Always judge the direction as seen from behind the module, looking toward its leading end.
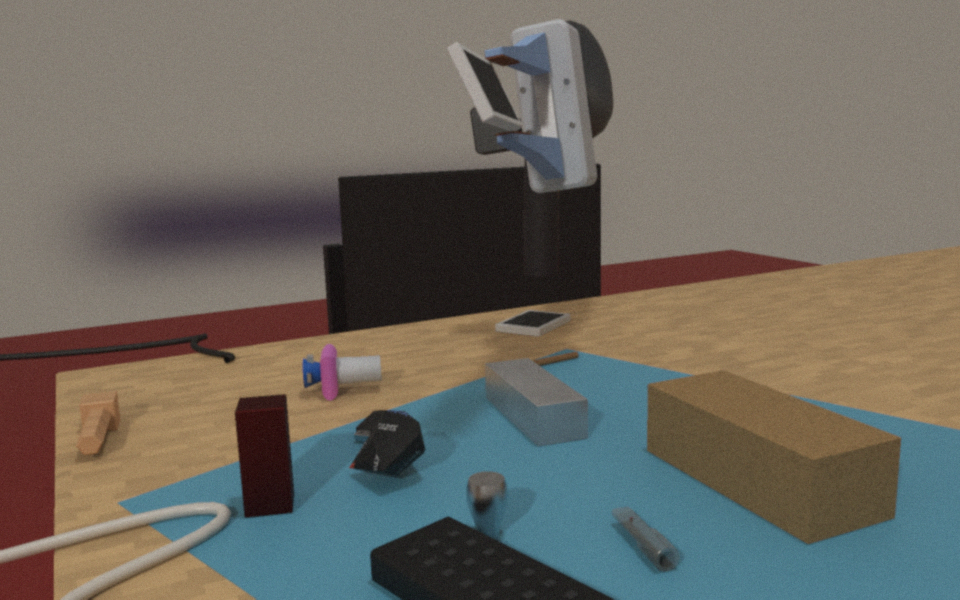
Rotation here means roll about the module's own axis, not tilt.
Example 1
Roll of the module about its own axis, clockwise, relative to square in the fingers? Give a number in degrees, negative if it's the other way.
19
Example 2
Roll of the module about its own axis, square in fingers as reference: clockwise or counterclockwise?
clockwise
